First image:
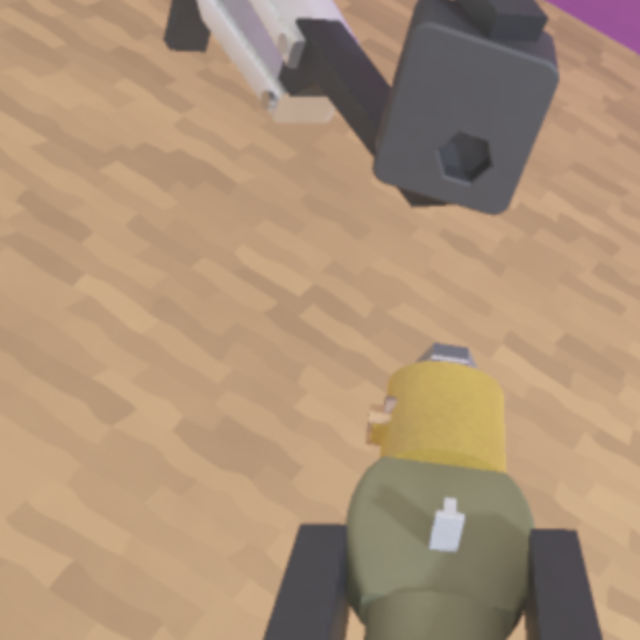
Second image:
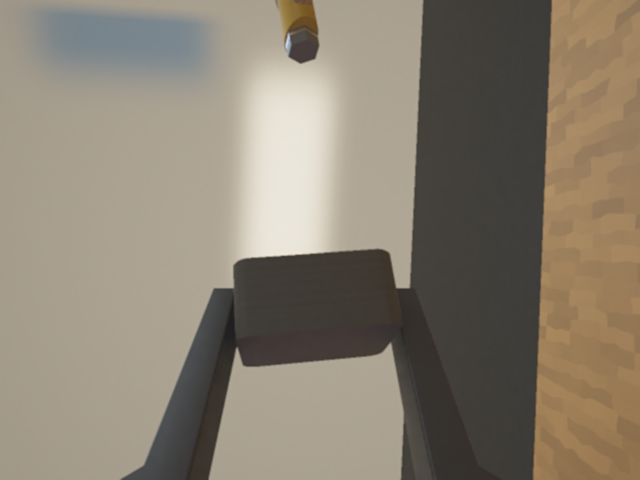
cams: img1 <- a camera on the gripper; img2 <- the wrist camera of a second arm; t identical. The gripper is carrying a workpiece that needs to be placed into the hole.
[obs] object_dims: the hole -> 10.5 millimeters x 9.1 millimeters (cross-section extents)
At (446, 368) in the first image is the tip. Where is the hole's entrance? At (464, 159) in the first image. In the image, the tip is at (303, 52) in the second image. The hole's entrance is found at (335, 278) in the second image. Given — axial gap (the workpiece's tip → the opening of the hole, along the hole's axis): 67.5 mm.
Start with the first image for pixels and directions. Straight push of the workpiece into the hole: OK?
Not yet. Swing the workpiece's rear end 2.4 degrees farther from the camera, pivoting on its tip. Roll it 8.9 degrees clockwise, as seen from its rear end. Move the workpiece 2 mm right and 2 mm farther from the camera. Then guide it straight in.

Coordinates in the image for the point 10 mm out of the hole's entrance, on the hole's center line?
(464, 184)

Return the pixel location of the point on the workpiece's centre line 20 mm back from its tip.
(442, 461)

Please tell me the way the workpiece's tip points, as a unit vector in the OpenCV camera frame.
[0.02, -0.61, 0.79]

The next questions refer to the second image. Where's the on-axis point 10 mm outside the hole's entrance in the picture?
(330, 239)

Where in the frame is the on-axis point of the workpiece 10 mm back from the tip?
(299, 26)

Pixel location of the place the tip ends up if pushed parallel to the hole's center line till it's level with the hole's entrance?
(332, 275)

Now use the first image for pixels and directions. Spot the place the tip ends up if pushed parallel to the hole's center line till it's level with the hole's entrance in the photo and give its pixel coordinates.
(454, 150)
